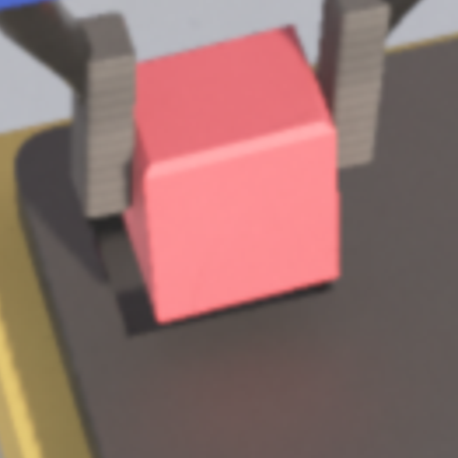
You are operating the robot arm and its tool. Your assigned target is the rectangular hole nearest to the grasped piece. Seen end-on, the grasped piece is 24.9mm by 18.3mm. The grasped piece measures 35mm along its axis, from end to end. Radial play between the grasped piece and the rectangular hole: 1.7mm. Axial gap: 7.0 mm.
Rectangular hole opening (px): [207, 247]
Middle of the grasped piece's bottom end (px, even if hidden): [230, 250]
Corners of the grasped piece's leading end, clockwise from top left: [134, 224], [293, 184], [327, 276], [165, 317]
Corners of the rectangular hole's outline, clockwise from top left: [87, 208], [283, 164], [328, 287], [127, 333]
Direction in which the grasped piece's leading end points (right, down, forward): [0.08, 0.59, 0.80]
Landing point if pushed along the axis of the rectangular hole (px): [230, 280]

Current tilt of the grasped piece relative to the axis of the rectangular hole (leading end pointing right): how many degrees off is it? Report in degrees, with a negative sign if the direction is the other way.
2

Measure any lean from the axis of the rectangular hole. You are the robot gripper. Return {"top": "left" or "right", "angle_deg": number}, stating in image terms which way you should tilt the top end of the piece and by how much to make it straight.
{"top": "right", "angle_deg": 2}

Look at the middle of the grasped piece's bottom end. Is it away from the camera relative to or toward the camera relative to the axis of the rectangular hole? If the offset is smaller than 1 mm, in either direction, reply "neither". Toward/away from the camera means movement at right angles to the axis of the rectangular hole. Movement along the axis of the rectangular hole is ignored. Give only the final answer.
Toward

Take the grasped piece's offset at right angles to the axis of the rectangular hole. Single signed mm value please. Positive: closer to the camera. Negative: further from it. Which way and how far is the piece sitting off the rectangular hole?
6

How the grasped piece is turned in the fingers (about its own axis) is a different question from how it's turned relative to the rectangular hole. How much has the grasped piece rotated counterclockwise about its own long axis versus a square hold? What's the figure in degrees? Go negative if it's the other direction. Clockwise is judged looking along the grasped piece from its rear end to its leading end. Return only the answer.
0

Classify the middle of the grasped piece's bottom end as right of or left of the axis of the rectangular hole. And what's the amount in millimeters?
Right, 3 mm

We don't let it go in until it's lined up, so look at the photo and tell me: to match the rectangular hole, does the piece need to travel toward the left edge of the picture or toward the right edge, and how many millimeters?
Toward the left edge, 3 mm

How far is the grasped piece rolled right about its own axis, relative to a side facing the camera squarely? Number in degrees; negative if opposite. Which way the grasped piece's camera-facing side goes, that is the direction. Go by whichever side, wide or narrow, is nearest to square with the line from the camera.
13
